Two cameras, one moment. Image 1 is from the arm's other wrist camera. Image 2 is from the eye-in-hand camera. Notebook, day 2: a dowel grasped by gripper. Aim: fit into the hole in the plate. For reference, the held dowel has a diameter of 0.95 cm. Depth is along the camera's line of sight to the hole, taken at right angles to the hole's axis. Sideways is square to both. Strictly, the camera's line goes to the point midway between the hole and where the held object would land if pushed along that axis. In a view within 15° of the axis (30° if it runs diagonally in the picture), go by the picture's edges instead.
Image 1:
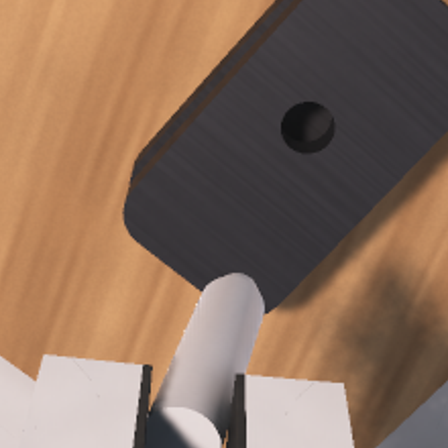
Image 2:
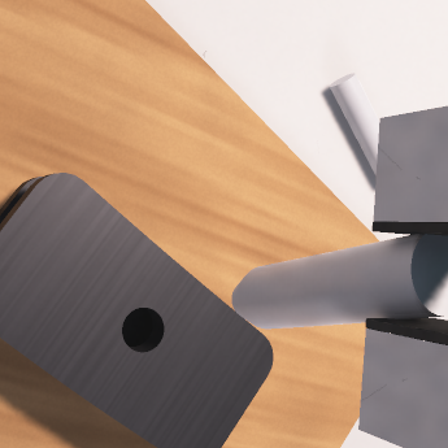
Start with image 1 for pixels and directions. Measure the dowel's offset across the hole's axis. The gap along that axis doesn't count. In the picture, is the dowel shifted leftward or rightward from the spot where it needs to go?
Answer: It's shifted leftward.

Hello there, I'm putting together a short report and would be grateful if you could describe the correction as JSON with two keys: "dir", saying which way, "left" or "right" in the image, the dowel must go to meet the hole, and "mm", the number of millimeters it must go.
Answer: {"dir": "right", "mm": 15.1}

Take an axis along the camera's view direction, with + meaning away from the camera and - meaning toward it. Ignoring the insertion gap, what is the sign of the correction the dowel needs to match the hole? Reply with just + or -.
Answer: -

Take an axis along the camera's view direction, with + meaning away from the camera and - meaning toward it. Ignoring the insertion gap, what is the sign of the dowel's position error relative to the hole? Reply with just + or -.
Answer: +

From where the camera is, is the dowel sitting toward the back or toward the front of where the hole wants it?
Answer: back

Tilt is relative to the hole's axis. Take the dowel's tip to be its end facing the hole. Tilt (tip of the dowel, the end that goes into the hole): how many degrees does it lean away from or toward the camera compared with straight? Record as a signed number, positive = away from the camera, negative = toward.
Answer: 2.4°

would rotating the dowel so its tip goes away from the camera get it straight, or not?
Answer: no

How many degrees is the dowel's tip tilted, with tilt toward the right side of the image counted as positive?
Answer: 9.3°

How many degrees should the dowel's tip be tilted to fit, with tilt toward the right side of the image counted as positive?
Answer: -9.3°
